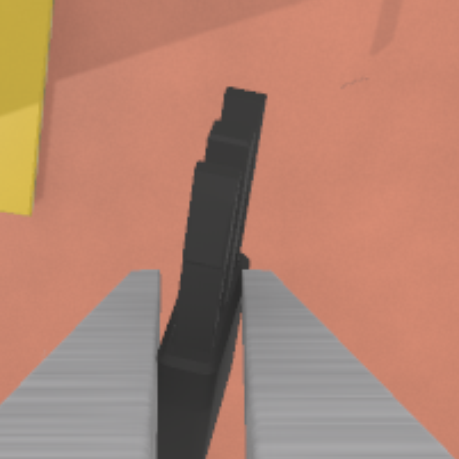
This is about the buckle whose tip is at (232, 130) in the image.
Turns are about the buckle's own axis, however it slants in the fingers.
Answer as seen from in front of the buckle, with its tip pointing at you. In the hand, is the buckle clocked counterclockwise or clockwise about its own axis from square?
Clockwise
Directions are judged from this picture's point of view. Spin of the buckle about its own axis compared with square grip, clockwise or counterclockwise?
Clockwise
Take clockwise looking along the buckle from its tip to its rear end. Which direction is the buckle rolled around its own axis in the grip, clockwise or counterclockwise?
Clockwise
